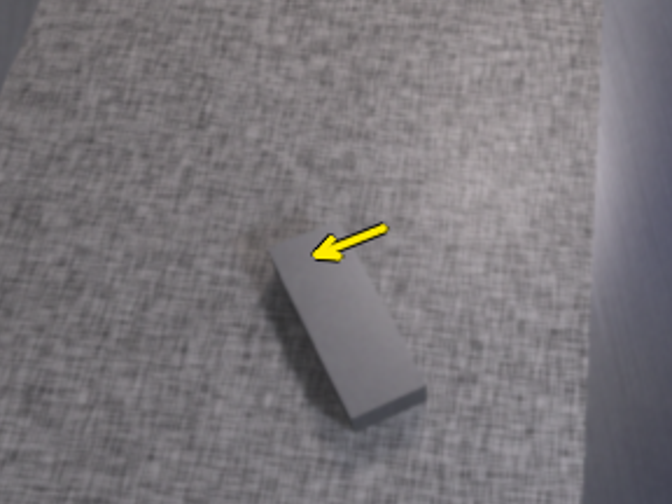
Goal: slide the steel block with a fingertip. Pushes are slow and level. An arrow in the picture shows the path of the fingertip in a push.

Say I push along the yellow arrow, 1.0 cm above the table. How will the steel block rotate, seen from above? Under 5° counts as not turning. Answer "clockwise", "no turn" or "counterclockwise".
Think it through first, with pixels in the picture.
The push goes from (383, 228) to (317, 254).
In the picture, it goes mostly left.
The center of mass is at (346, 324).
The push's line passes above the center of mass.
Pushing left, above the center of mass, turns it counterclockwise.
Answer: counterclockwise
